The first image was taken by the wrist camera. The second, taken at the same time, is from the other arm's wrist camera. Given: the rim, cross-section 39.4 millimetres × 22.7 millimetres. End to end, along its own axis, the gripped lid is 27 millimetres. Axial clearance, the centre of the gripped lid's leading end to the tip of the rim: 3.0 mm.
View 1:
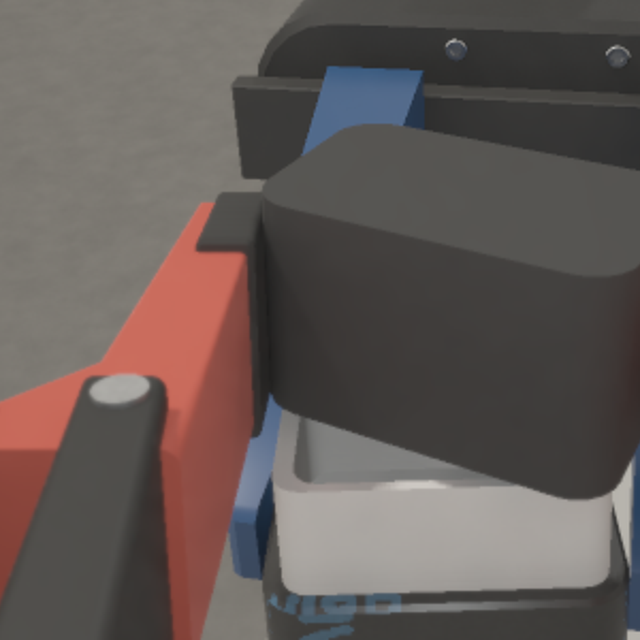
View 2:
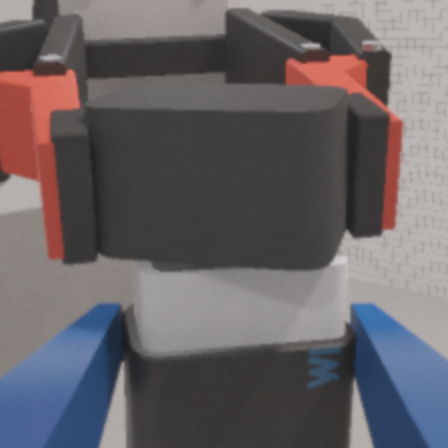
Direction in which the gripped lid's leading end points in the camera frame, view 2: [0.03, 0.95, 0.31]
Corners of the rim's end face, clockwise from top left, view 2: [130, 236], [318, 227], [353, 263], [141, 276]
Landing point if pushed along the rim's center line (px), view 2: [223, 255]
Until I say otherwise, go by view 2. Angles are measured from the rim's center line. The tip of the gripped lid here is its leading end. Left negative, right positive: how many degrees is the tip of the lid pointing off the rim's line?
2°
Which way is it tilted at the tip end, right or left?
right
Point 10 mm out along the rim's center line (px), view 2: [238, 200]
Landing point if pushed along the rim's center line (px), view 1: [465, 411]
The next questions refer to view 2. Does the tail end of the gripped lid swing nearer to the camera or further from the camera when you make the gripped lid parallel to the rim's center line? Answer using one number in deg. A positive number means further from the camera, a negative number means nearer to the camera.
0
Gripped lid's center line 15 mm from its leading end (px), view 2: [221, 163]
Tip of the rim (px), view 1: [440, 426]
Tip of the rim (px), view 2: [237, 249]
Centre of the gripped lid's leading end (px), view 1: [465, 391]
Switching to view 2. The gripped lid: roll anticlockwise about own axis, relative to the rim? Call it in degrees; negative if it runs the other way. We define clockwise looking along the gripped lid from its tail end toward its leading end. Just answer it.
-26
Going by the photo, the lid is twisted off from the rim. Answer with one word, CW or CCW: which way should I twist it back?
CCW
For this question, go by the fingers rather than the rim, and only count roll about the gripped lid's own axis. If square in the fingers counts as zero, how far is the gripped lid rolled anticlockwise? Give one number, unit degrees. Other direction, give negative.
-26
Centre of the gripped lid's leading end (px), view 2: [224, 240]
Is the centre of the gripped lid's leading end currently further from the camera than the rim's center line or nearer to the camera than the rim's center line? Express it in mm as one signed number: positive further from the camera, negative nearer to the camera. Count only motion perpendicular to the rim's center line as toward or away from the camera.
-3
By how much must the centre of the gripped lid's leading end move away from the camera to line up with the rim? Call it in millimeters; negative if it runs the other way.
3
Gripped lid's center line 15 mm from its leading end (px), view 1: [468, 284]
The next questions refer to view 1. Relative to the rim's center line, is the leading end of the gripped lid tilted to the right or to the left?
Left
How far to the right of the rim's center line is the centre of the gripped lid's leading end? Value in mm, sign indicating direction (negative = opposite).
3
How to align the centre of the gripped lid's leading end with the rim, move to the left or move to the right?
Left
